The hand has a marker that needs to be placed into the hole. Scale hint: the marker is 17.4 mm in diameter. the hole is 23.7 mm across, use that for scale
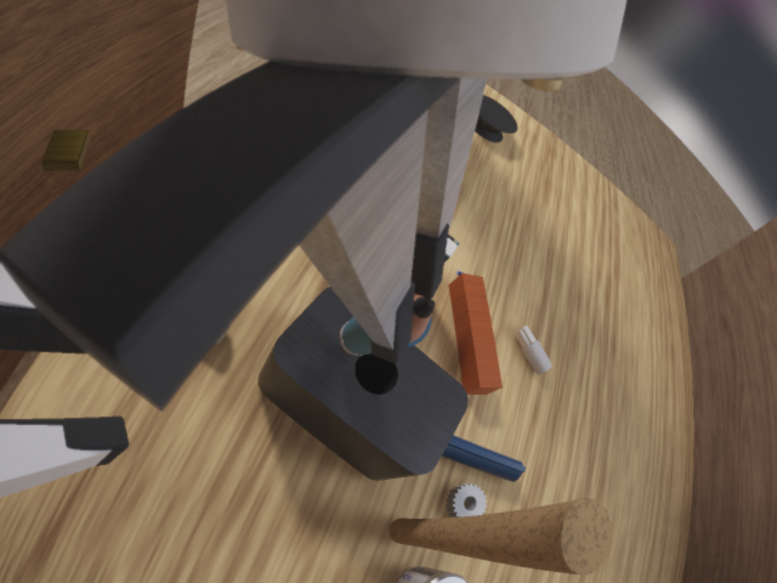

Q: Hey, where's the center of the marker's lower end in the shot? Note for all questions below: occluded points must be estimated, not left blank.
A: (357,337)
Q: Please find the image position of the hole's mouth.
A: (376,371)
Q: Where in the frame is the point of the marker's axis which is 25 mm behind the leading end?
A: (366,333)
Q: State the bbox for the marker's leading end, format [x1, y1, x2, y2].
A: [341, 321, 373, 353]
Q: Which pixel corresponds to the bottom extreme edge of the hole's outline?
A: (376,394)
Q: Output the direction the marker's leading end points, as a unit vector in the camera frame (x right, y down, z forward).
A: [-0.22, 0.17, 0.96]
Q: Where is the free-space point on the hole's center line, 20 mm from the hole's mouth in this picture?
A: (393,359)
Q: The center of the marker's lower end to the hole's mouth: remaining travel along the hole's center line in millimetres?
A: 13 mm
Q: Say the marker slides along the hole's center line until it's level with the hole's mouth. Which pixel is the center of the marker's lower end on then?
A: (348,346)
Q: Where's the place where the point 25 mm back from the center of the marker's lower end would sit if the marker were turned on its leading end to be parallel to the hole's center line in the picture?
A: (377,316)
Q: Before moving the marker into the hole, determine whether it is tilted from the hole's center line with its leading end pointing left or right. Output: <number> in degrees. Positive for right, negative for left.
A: 10.2
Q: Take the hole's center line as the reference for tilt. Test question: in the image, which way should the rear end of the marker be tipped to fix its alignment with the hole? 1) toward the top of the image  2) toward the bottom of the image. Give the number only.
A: 1
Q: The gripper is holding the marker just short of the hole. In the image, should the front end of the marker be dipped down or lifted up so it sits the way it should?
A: down
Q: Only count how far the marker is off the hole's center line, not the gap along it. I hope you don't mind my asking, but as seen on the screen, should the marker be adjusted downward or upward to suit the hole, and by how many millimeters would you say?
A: Downward, 11 mm
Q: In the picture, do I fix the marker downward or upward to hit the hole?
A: Fix it downward in the picture.
